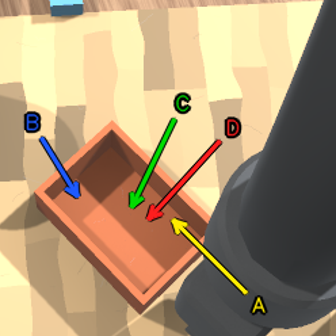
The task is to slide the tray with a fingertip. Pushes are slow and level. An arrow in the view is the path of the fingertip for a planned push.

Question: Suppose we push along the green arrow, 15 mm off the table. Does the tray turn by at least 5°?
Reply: No
